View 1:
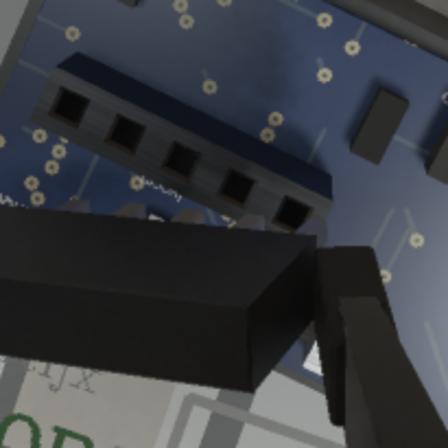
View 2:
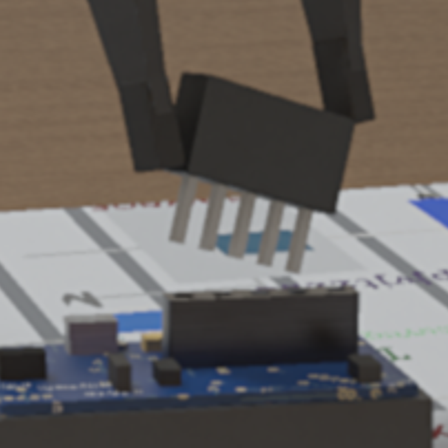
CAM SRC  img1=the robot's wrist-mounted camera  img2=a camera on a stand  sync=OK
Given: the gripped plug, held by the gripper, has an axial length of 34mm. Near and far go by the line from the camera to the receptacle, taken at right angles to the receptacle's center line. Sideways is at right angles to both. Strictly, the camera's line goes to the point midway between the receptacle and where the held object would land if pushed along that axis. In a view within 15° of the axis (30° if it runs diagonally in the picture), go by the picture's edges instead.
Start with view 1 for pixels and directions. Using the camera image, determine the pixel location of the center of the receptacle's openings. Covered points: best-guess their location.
(181, 161)
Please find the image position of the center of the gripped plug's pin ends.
(195, 218)
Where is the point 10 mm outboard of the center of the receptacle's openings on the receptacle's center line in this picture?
(172, 180)
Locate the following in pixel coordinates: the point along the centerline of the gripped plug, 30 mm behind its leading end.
(77, 309)
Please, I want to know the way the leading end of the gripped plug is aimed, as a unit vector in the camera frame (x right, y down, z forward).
[0.37, -0.24, 0.90]
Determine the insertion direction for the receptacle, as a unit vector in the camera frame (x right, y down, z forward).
[0.06, -0.19, 0.98]
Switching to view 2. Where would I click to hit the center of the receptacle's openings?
(261, 292)
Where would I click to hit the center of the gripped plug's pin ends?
(235, 258)
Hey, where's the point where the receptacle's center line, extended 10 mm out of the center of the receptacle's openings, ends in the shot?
(261, 244)
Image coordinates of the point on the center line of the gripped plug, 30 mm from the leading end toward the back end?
(266, 115)
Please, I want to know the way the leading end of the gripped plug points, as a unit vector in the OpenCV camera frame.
[-0.21, 0.98, 0.03]
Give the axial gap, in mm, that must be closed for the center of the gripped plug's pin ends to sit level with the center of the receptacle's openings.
6.5 mm
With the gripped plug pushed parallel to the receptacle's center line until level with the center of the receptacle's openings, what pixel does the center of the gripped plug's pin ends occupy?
(235, 289)
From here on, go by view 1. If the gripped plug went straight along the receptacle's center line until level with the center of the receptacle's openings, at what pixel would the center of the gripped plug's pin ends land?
(200, 204)
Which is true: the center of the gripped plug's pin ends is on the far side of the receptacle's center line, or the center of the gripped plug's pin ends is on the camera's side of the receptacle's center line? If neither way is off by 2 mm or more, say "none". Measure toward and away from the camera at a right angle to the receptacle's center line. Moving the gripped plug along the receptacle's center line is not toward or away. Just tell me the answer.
Far side
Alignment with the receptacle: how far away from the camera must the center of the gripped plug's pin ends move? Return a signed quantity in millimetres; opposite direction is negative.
-4.3
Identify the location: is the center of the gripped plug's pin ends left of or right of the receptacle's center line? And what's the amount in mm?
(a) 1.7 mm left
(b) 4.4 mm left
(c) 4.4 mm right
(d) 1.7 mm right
c
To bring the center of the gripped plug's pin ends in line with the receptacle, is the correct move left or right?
Left
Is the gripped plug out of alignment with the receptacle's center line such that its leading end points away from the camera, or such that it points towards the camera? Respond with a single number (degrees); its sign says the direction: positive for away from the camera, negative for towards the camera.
-10
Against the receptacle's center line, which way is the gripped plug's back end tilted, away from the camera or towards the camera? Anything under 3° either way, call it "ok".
Away
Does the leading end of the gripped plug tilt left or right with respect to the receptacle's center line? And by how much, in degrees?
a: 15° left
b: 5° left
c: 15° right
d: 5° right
c
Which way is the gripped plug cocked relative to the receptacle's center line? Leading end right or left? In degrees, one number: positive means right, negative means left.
15
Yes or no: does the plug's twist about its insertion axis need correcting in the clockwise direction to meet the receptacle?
Yes
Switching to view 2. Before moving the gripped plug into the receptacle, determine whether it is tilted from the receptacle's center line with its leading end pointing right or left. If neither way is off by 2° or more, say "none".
Left
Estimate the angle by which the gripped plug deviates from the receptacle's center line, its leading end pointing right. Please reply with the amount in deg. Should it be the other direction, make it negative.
-12
